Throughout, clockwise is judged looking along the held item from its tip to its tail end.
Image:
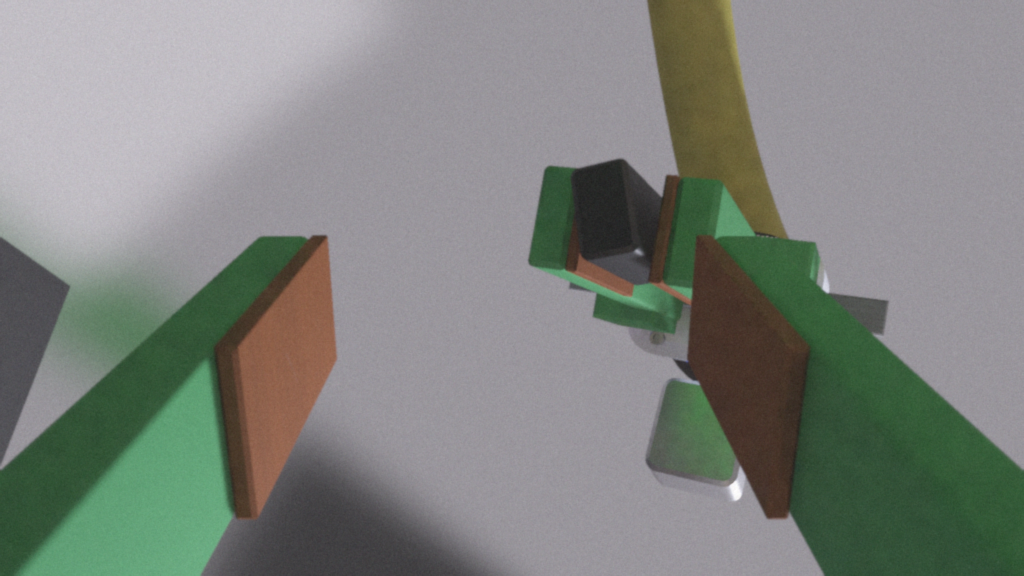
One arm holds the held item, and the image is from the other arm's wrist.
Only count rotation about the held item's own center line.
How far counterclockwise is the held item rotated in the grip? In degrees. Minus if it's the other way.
+18
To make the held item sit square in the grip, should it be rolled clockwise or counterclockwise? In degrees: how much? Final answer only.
18 degrees clockwise
